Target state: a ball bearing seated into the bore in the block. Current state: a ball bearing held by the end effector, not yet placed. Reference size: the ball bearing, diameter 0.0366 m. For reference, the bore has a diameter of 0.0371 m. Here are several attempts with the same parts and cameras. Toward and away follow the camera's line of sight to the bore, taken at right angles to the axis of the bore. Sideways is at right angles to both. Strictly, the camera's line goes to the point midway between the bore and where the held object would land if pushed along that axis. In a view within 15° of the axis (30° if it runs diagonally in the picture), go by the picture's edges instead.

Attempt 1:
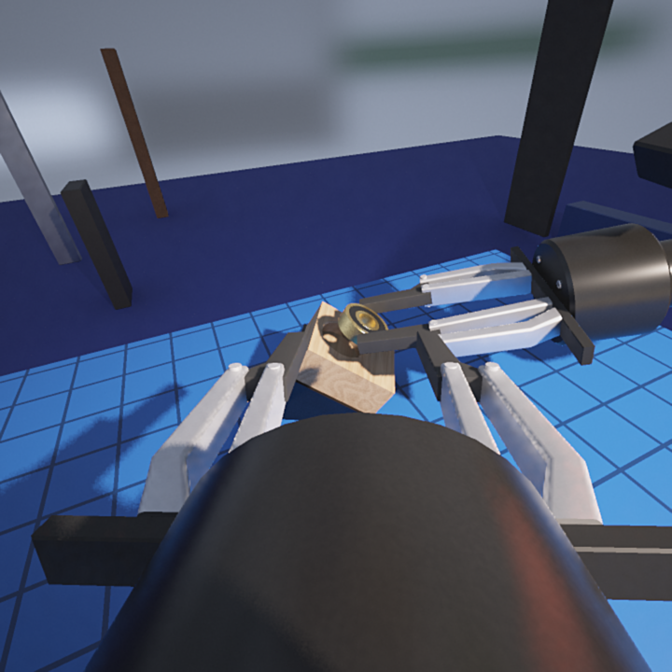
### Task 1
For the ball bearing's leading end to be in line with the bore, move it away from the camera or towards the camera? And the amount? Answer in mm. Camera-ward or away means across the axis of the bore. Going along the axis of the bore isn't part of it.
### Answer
away, 12 mm
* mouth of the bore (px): [343, 338]
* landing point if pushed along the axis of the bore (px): [344, 350]

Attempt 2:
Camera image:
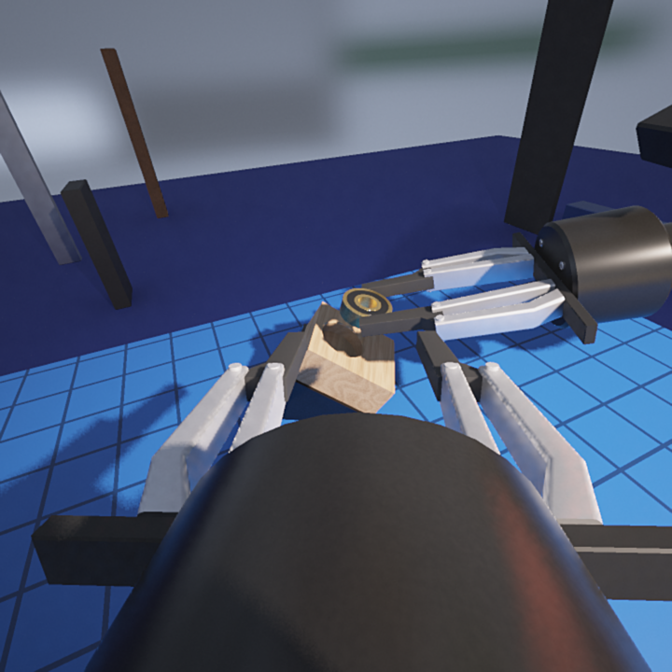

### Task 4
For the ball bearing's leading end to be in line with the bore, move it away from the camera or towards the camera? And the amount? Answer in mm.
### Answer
away, 6 mm
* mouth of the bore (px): [343, 338]
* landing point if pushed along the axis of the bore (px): [342, 343]

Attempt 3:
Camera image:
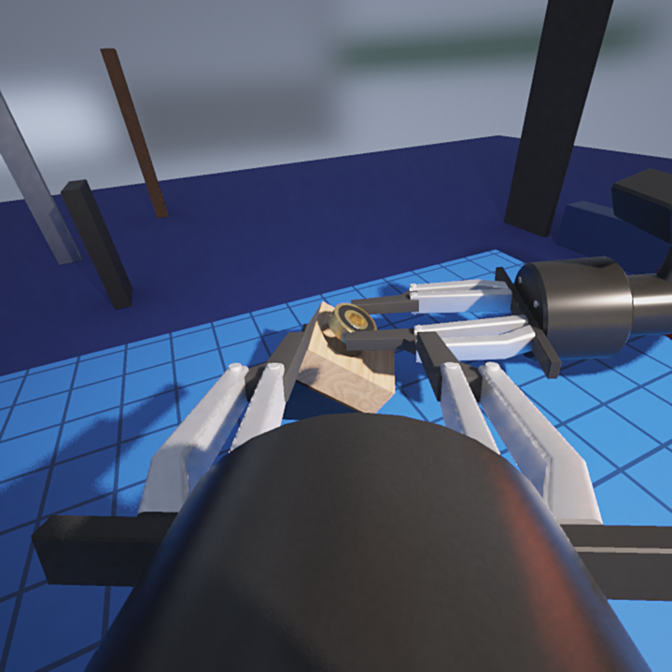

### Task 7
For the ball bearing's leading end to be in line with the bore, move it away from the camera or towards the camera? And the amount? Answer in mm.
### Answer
away, 2 mm
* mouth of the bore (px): [343, 338]
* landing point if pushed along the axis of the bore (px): [341, 339]

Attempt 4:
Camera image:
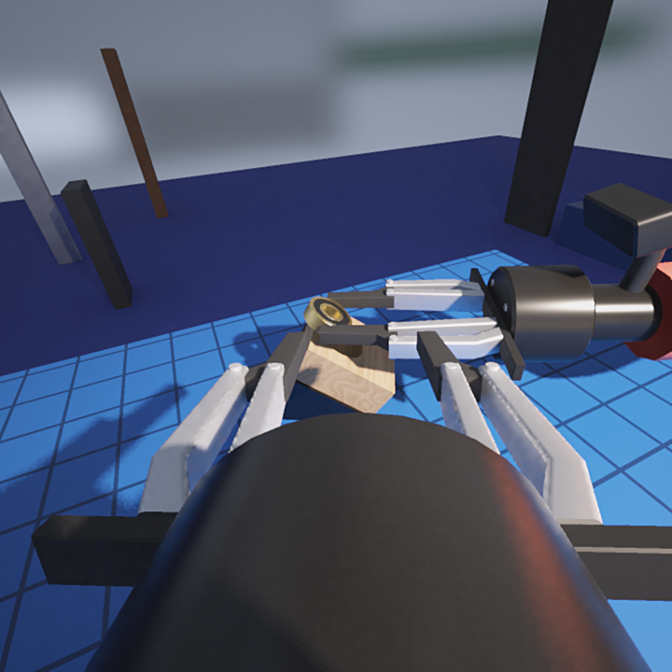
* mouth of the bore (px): [343, 338]
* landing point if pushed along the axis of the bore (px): [321, 327]

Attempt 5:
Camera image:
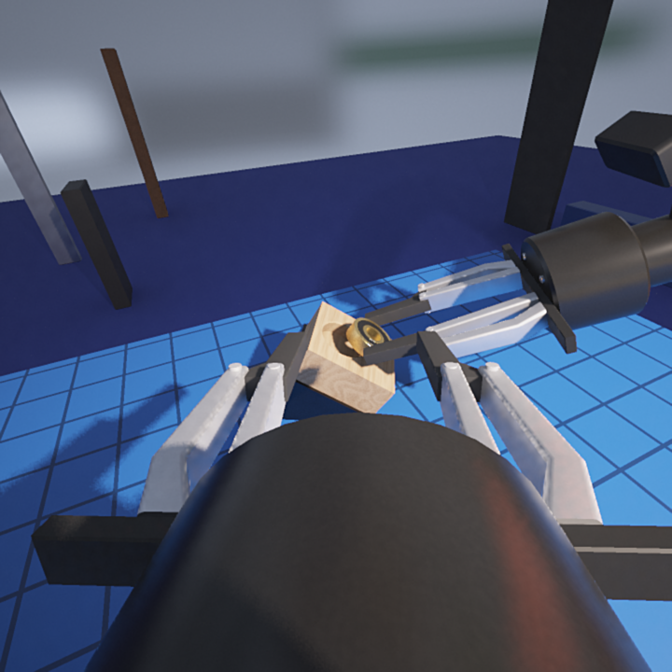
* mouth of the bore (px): [343, 338]
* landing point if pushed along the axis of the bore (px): [362, 347]

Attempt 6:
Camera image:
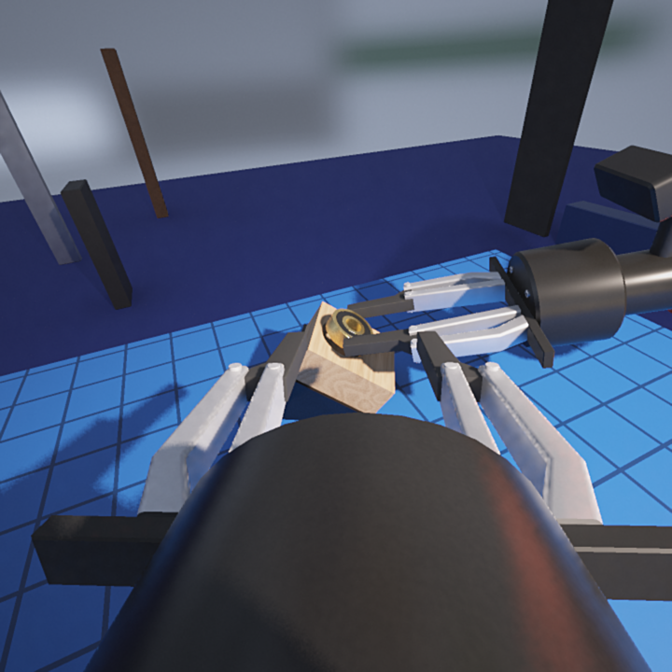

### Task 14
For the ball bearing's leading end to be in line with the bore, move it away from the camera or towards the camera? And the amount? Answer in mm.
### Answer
0 mm
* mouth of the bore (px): [343, 338]
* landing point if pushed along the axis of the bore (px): [343, 338]

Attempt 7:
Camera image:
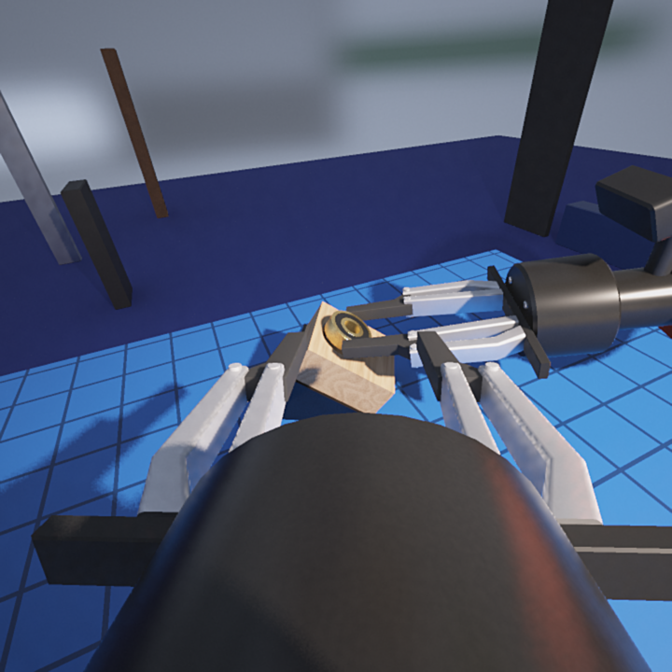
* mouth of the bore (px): [343, 338]
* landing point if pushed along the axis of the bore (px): [343, 338]

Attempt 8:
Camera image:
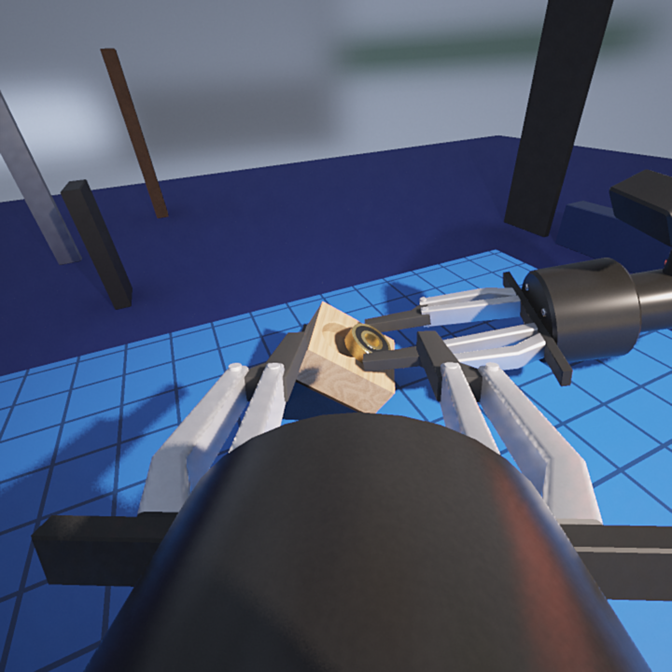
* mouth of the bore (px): [343, 338]
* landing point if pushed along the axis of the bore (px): [364, 349]
